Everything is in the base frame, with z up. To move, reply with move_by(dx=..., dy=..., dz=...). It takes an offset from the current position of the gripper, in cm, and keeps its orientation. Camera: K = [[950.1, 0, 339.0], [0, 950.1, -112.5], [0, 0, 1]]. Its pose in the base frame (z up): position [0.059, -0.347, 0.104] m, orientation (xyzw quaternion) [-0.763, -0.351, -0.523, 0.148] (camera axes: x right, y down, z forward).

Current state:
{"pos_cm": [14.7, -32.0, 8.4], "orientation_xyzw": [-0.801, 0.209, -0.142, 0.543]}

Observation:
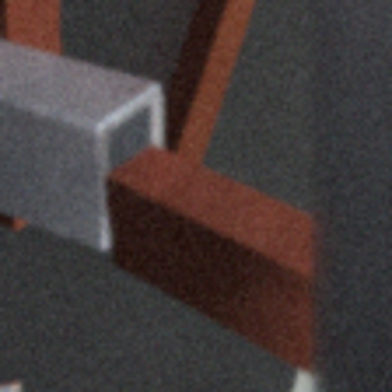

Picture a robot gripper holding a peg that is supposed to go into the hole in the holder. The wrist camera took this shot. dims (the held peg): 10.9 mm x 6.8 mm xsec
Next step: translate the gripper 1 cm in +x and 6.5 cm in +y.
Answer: move_by(dx=1.0, dy=6.5, dz=0.0)
